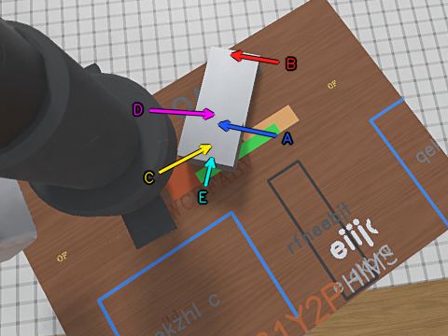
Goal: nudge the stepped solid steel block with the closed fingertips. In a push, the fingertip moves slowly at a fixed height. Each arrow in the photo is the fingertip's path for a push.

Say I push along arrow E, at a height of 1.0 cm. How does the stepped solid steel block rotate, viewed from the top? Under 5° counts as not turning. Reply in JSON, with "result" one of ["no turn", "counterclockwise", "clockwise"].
{"result": "no turn"}
